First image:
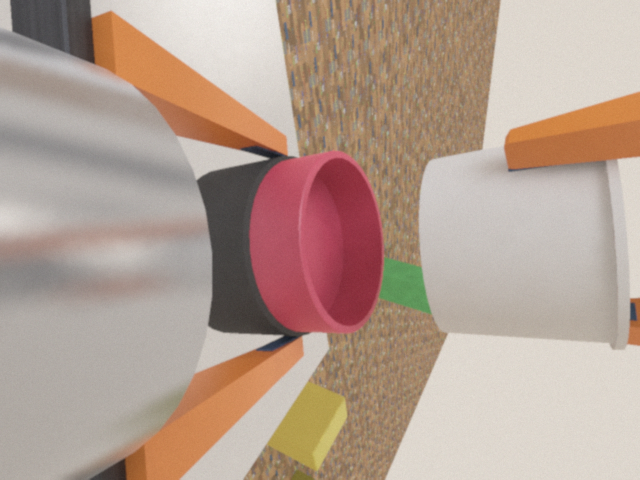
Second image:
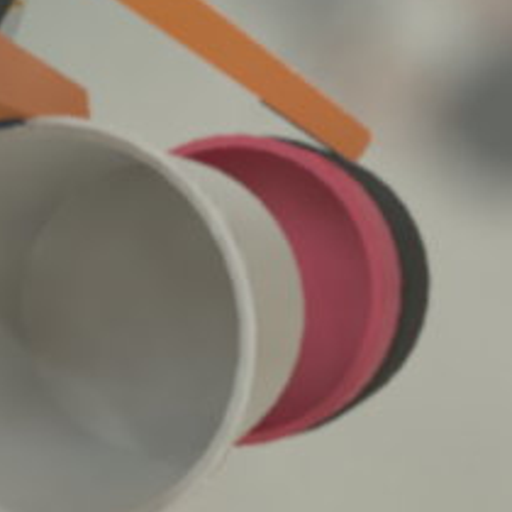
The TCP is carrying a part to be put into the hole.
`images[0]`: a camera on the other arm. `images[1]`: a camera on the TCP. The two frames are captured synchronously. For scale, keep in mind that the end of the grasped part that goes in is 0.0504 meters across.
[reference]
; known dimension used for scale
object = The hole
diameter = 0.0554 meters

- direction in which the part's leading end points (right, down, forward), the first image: [-0.88, 0.07, 0.47]
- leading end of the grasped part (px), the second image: [154, 309]
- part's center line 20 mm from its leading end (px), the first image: [516, 240]
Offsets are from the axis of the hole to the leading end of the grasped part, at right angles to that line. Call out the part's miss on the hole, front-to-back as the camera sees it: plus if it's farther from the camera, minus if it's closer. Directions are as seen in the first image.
-1 mm
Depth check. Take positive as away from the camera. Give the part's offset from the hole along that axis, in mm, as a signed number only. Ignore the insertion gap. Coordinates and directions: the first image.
-1
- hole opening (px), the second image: [228, 291]
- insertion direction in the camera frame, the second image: [0.38, -0.05, 0.93]
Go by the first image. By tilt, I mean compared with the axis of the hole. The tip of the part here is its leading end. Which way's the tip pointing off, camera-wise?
Toward the camera.
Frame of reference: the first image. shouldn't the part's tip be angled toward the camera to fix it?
no
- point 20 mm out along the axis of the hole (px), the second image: [192, 295]
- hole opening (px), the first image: [349, 241]
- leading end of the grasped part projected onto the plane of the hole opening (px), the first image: [348, 251]
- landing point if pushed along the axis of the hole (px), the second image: [214, 302]
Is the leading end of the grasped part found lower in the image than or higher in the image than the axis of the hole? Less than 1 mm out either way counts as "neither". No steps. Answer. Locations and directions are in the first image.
lower
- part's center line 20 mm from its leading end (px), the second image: [109, 320]
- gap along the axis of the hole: 31 mm
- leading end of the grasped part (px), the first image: [442, 245]
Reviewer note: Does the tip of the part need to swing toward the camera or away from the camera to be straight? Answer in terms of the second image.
The tip needs to swing 2° toward the camera.
